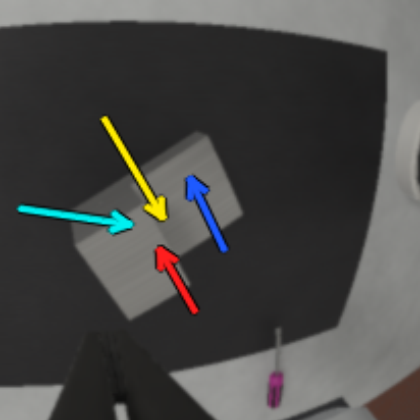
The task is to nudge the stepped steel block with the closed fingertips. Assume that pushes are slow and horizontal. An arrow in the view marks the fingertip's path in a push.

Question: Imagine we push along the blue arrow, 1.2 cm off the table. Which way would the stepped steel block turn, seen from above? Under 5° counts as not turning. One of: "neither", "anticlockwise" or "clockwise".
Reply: anticlockwise

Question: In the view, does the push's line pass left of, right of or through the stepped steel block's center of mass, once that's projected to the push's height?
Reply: Right of it

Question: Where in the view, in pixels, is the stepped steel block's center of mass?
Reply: (147, 230)

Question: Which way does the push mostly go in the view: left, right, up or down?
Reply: up
